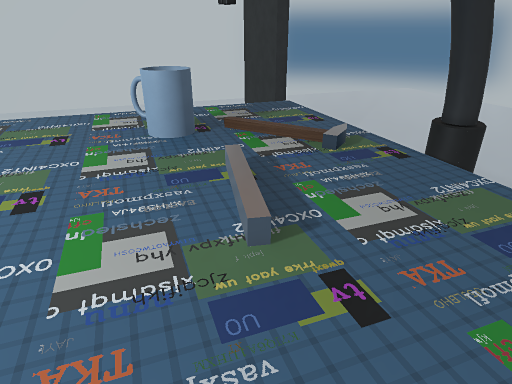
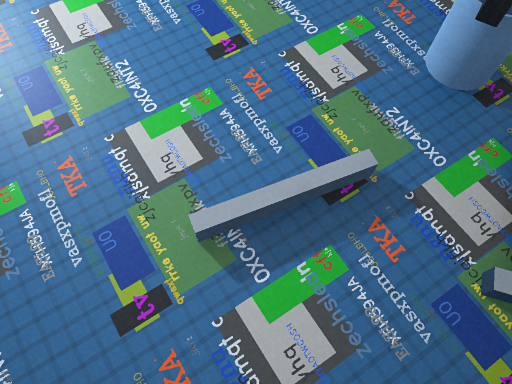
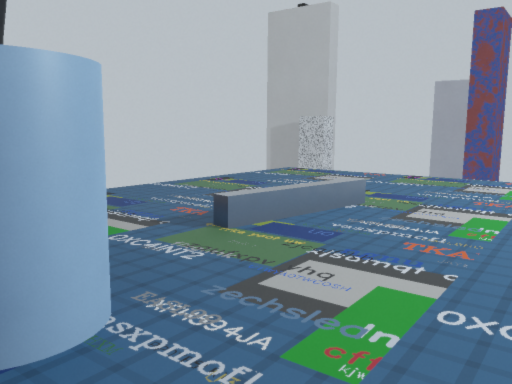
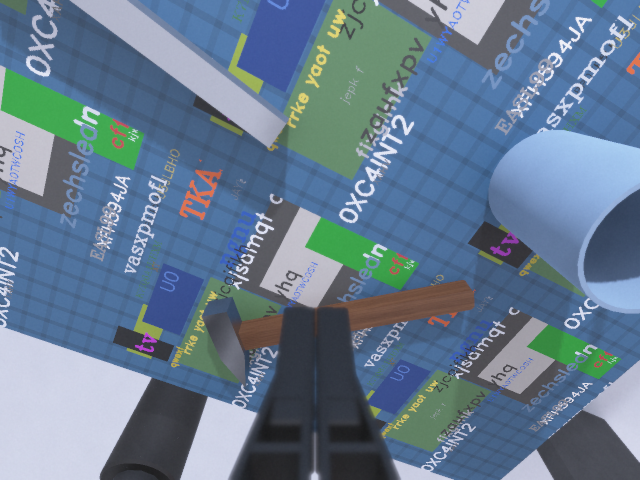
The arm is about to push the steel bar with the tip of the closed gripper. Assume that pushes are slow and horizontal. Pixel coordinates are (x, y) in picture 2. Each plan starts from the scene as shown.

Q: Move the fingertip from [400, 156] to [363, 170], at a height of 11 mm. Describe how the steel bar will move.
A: It slides along with almost no turn.

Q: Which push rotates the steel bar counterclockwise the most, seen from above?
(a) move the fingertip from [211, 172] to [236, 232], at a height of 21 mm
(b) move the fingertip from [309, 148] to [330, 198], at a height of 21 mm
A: (a)
